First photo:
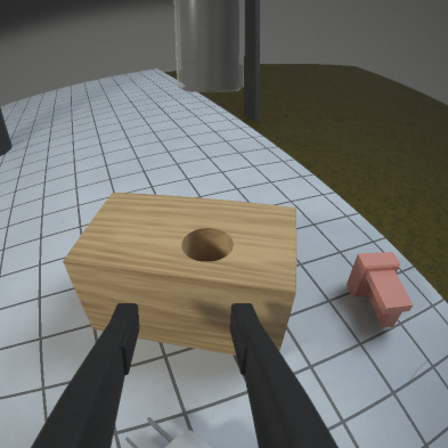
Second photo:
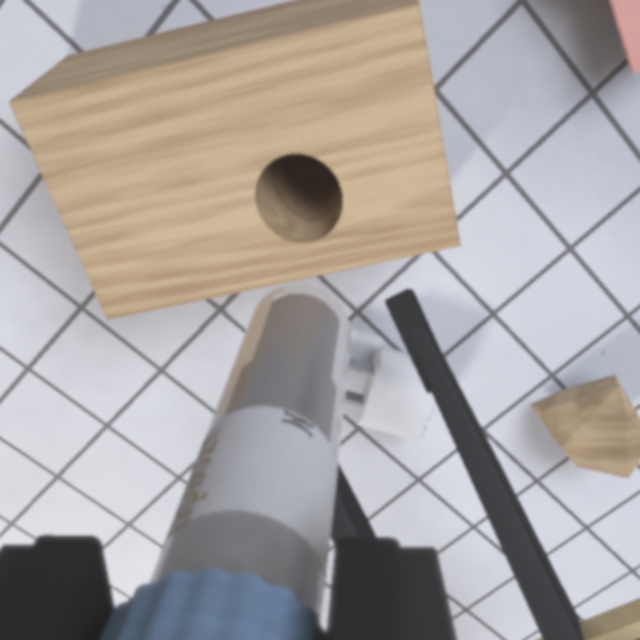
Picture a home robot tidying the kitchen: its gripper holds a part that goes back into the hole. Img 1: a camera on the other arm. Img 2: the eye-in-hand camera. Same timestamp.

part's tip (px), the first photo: (210, 88)
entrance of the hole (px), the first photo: (207, 243)
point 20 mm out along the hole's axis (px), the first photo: (206, 205)
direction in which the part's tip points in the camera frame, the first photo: [0.03, 0.77, 0.64]
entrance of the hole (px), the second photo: (299, 199)
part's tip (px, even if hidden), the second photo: (301, 332)
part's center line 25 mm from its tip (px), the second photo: (289, 382)
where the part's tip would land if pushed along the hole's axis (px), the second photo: (319, 214)
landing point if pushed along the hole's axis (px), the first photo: (214, 252)
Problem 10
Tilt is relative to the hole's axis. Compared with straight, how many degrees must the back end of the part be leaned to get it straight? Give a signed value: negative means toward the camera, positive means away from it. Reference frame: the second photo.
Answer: +5°
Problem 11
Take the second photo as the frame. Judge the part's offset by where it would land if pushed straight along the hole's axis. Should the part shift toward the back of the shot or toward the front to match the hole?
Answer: Toward the front
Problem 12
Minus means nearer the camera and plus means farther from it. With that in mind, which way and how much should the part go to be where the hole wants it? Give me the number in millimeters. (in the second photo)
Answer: -2 mm
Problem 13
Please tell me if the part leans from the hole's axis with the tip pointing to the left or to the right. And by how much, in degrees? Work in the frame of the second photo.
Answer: right, 2 degrees
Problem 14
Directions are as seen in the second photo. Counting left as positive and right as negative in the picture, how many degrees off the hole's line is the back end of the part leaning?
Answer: 2°
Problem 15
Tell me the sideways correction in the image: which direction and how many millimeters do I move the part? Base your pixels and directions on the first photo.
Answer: Left, 3 mm
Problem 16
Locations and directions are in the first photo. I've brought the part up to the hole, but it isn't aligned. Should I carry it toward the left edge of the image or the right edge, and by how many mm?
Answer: The left edge, 3 mm
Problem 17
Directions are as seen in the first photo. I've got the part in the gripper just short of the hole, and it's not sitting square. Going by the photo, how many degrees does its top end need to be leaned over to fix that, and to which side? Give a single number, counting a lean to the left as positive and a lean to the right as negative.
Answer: 2°
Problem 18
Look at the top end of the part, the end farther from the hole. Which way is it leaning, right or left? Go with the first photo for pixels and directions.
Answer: Right
